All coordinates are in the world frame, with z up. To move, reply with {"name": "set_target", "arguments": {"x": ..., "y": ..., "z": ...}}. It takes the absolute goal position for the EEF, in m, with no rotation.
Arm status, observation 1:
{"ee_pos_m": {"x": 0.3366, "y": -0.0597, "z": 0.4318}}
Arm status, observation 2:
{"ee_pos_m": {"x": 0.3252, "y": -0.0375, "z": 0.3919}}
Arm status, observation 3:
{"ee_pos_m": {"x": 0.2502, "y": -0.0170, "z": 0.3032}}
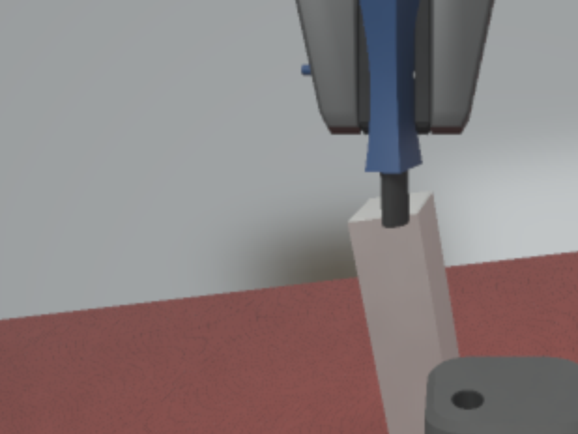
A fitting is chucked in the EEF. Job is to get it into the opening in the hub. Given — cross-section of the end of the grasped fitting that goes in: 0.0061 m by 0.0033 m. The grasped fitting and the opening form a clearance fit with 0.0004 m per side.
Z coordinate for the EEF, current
0.3032
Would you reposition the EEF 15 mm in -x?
{"name": "set_target", "arguments": {"x": 0.2352, "y": -0.0170, "z": 0.3032}}
